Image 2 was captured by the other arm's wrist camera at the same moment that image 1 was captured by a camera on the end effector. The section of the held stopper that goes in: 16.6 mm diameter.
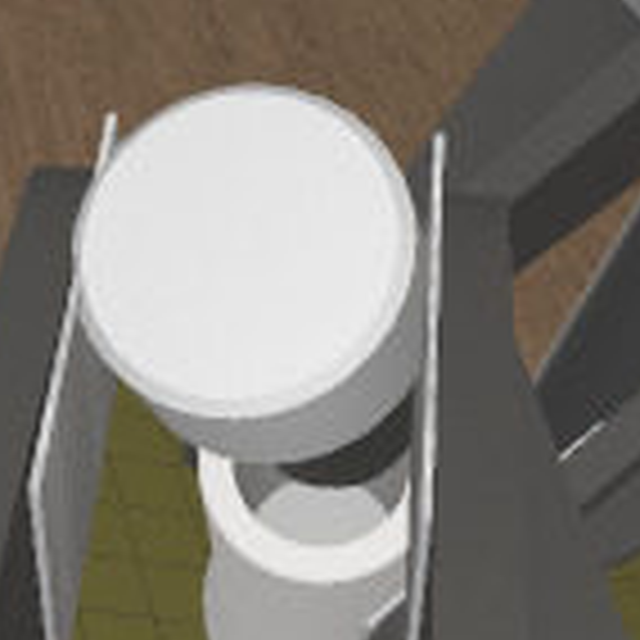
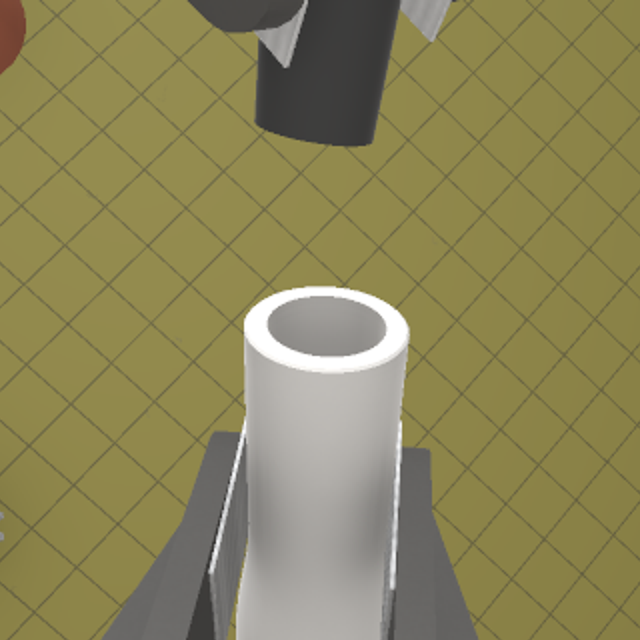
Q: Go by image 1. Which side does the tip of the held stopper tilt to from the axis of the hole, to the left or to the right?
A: right
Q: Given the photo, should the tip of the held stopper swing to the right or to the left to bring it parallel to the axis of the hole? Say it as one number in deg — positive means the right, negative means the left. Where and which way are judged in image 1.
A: -9.9
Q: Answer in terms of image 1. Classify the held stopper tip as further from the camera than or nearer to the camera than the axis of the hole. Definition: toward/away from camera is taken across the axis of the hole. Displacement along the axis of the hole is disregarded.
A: nearer
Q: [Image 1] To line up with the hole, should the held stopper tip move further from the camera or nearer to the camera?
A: further
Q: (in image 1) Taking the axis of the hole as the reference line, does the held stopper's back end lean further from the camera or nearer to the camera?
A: nearer
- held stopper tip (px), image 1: (335, 400)
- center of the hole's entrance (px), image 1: (321, 458)
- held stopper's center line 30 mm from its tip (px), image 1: (263, 283)
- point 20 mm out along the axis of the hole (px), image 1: (322, 394)
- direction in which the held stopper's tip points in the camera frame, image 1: [0.16, 0.33, 0.93]
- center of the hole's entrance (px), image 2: (327, 324)
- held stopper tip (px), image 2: (314, 131)
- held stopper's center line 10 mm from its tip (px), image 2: (325, 43)
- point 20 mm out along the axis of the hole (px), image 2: (333, 189)
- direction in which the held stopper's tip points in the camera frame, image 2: [-0.16, 0.84, 0.52]
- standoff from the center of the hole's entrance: 26.8 mm
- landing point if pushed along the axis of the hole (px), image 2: (308, 319)
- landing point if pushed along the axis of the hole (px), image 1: (332, 486)
